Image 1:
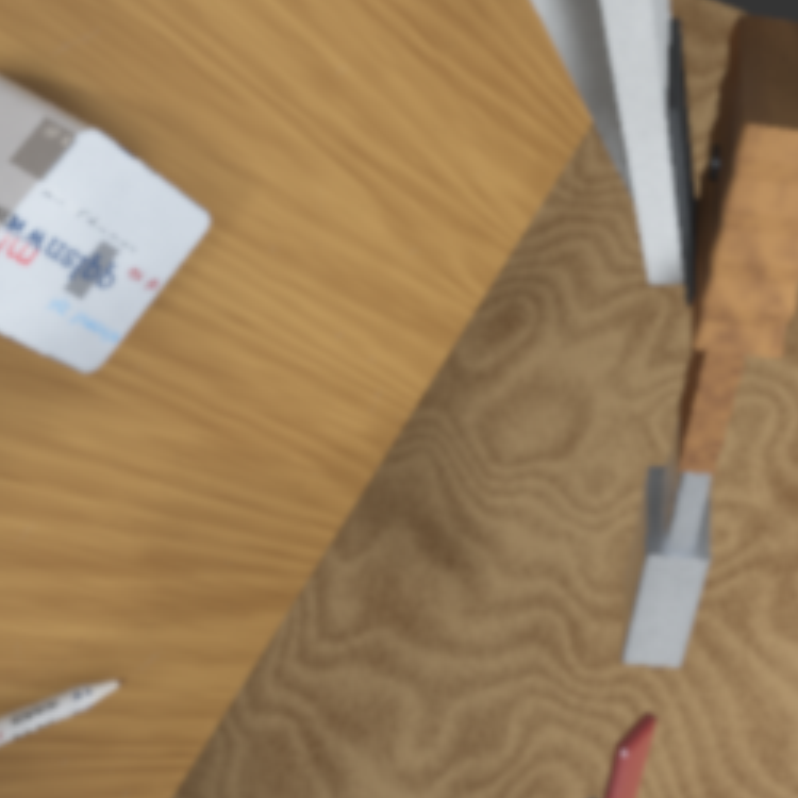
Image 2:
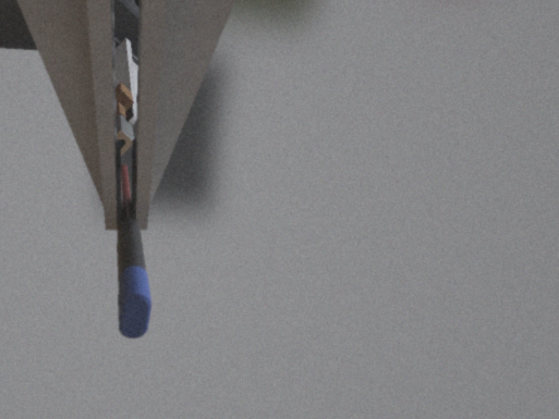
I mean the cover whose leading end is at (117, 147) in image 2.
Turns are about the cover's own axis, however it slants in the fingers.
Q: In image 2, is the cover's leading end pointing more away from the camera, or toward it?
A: Toward
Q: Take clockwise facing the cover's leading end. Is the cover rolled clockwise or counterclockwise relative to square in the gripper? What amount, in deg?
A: 1° clockwise
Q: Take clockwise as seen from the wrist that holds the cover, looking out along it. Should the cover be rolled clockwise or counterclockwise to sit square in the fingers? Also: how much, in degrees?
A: 1° clockwise
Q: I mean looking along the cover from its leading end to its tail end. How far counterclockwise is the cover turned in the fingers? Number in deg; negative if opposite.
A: -1
